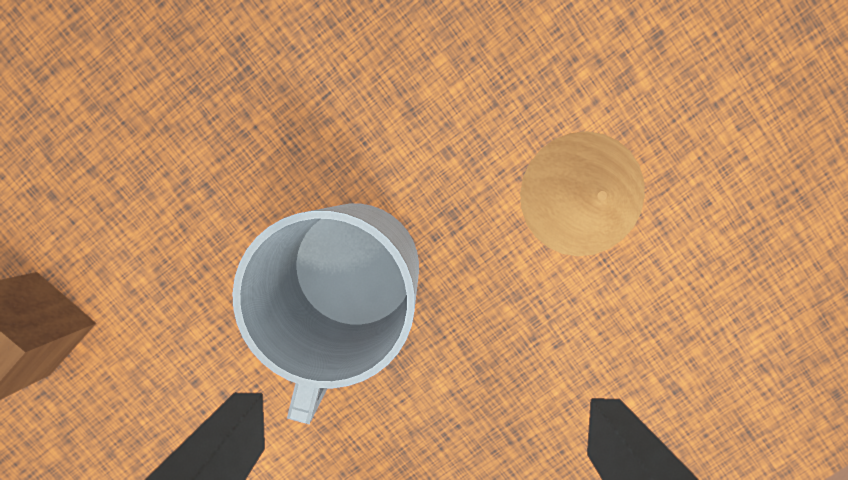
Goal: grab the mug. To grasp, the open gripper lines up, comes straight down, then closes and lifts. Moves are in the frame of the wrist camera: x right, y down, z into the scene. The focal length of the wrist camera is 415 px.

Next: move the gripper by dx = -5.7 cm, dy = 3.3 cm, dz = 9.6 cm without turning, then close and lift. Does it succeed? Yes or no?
No
